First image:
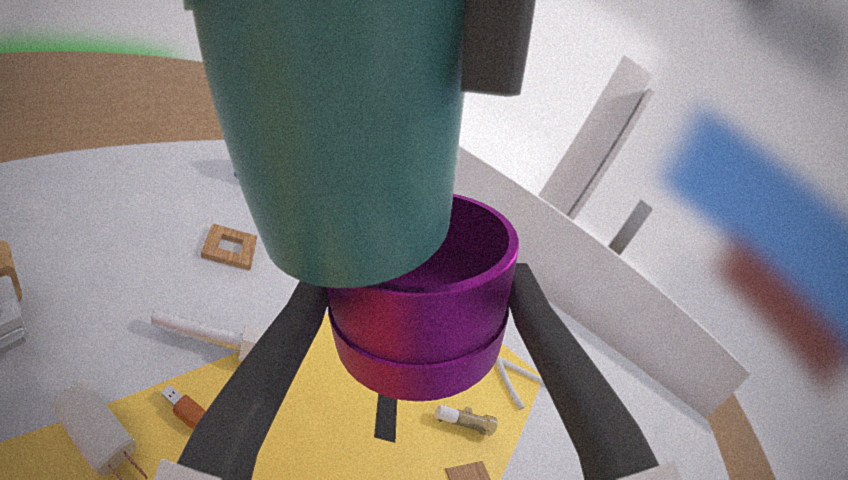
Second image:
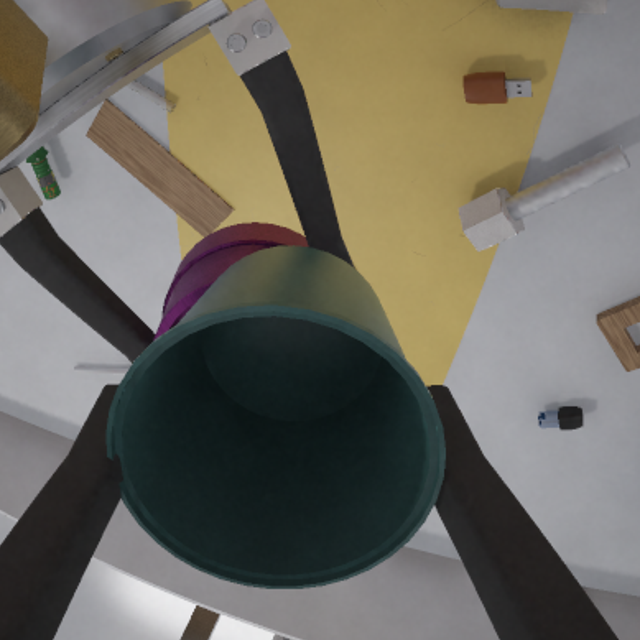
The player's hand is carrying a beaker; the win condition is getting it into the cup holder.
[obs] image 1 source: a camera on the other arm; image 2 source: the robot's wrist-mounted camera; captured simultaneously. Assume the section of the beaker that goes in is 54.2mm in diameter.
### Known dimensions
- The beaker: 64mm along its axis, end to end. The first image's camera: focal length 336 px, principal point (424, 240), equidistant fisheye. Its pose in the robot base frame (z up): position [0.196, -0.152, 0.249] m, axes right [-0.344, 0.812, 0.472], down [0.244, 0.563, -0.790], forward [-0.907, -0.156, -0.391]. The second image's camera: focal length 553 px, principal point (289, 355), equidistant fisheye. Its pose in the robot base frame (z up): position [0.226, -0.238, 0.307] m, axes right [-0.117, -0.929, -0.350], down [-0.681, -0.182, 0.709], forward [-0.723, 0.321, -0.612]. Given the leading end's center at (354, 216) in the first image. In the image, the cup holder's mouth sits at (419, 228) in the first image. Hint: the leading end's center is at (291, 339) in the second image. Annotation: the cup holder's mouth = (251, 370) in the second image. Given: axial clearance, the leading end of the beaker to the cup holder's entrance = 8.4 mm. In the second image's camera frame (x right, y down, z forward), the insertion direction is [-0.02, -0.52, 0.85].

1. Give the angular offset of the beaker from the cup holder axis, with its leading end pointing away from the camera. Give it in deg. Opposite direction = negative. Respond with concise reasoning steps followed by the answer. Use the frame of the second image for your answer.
Leading end at (291, 339)
50 mm back along its center line: (278, 431)
If it were straight, that would be at (297, 458)
The difference has a component of 25.4 px closer to the camera
At about 3.7 px/mm, that's 25.4 / 3.7 = 6.9 mm
Its rear end leans asin(6.9 / 50) = 8° that way, so its leading end points farther from the camera
=> 8

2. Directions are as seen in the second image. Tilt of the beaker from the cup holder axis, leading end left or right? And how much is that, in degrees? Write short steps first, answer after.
Leading end at (291, 339)
50 mm back along its center line: (278, 431)
If it were straight, that would be at (297, 458)
The difference has a component of 20.0 px left
At about 4.88 px/mm, that's 20.0 / 4.88 = 4.1 mm
Its rear end leans asin(4.1 / 50) = 5° that way, so its leading end points right
=> 5° right

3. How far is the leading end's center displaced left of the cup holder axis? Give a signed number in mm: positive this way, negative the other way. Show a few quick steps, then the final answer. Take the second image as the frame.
Leading end at (291, 339), cup holder at (251, 370)
Gap along the axis ≈ 8.4 mm
Pushed straight in, it lands at (291, 325)
Its miss has a component of 39.2 px right
Scale that way ≈ 3.3 px/mm
Offset = 39.2 / 3.3 = 11.9 mm
=> -11.9

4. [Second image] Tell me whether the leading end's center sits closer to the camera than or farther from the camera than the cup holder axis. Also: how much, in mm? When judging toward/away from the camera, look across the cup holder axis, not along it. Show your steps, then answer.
The second image: leading end at (291, 339), cup holder at (251, 370)
The first image: leading end at (354, 216), cup holder at (419, 228)
Let g be the gap along the axis, d the offset away from the second image's camera, and s the offset to the right in the second image
s ≈ 11.9 mm
In the second image it looks -9.6 mm out along the axis: 0.54 g + 0.84 d - 0.05 s = -9.6
In the first image it looks 3.4 mm out along the axis: 0.87 g + 0.42 d + 0.25 s = 3.4
Solving: g = 8.2 mm, d = -16.0 mm
=> 16.0 mm closer

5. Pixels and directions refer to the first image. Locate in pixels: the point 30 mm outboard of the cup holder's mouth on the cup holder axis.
(419, 135)

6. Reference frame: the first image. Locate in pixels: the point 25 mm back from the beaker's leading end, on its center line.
(344, 135)

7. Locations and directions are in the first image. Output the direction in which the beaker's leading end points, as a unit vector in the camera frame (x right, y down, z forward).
[-0.02, 0.76, 0.65]

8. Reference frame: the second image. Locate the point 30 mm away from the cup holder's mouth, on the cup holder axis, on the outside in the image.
(246, 431)

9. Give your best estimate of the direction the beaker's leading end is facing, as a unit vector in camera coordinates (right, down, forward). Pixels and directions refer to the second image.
[0.06, -0.39, 0.92]

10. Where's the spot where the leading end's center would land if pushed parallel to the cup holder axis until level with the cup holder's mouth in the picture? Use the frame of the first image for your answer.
(357, 241)
